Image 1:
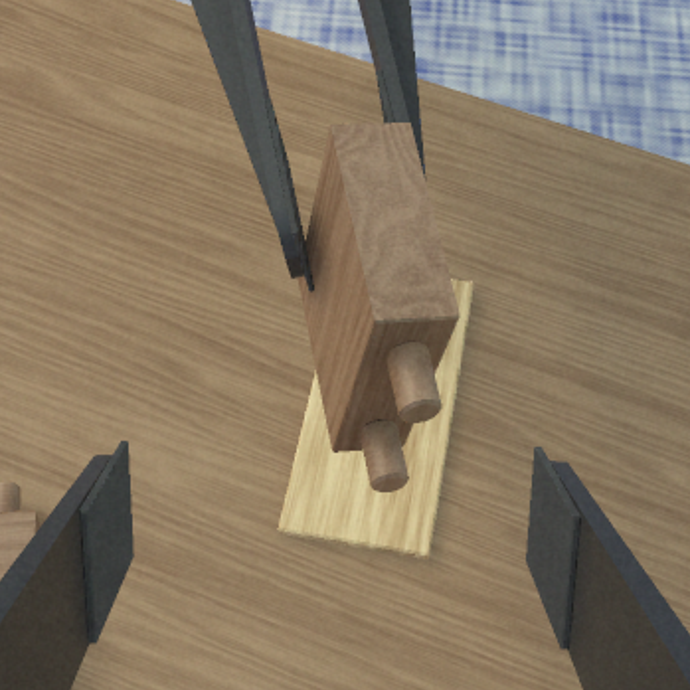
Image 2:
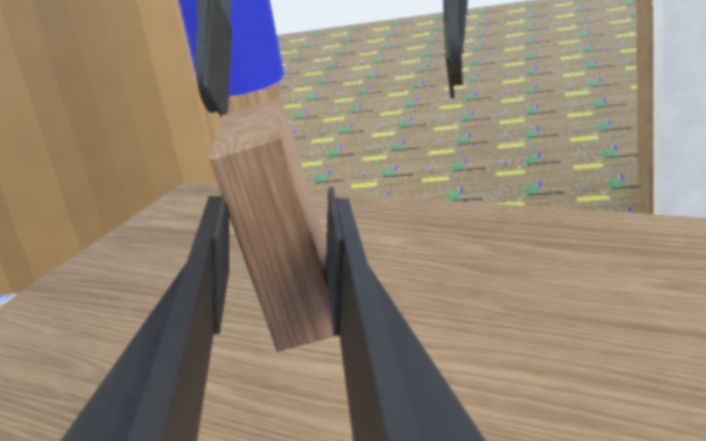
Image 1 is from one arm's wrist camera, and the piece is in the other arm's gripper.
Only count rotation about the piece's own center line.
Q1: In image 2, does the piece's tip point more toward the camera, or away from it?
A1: away

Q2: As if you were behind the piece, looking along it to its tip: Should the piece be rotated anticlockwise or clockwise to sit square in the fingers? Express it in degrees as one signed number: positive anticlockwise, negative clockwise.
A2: -18
